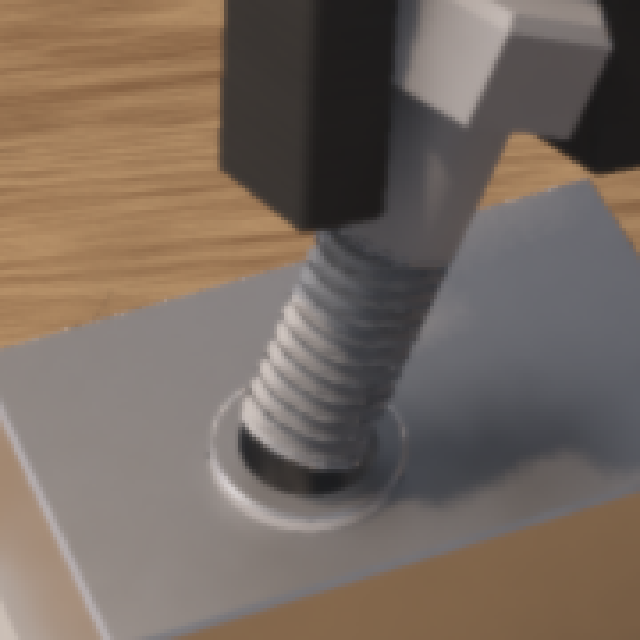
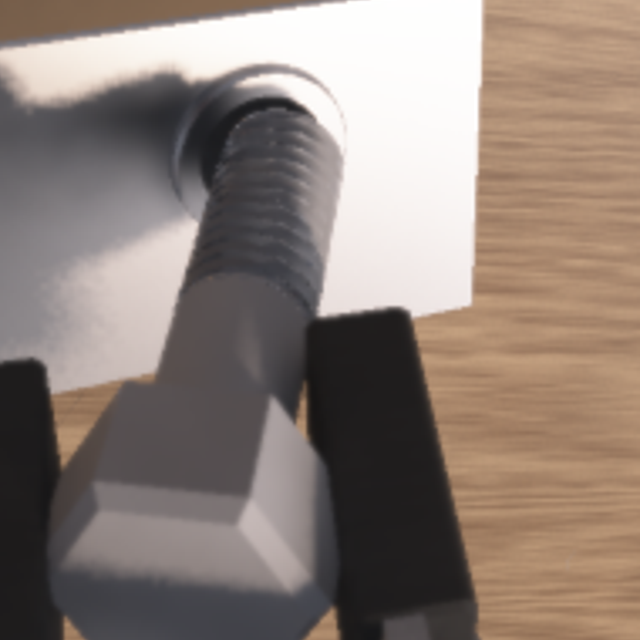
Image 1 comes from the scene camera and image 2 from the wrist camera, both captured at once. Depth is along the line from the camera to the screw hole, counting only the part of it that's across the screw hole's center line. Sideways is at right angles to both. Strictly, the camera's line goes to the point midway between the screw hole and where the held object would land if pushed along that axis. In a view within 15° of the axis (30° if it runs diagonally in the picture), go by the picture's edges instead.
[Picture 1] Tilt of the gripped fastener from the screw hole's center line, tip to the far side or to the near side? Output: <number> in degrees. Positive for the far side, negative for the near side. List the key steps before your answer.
If it were straight, the gripped fastener would be seen about 41° from end-on
It's seen about 64° from end-on
Its tail end leans 64 - 41 = 23° to the far side, so its tip points to the near side
=> -23
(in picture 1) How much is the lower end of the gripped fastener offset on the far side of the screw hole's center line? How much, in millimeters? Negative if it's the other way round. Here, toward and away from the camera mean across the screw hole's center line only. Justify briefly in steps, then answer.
Picture 1: tip at [301, 434], screw hole at [308, 442]
Picture 2: tip at [284, 157], screw hole at [263, 156]
Let g be the gap along the axis, d the offset away from picture 1's camera, and s the offset to the right in picture 1
s ≈ -0.7 mm
In picture 1 it looks 0.6 mm out along the axis: 0.65 g + 0.76 d = 0.6
In picture 2 it looks 1.6 mm across the axis (right is positive): -0.79 d - 0.61 s = 1.6
Solving: g = 2.7 mm, d = -1.5 mm
=> -1.5
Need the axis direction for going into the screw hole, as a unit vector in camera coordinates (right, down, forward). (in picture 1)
[0.01, 0.64, 0.77]
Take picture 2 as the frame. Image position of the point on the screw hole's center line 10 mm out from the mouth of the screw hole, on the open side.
[296, 210]
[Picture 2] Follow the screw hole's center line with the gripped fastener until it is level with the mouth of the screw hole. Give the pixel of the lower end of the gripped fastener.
[275, 143]
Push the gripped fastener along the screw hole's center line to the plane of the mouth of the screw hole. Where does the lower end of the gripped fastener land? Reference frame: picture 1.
[300, 455]
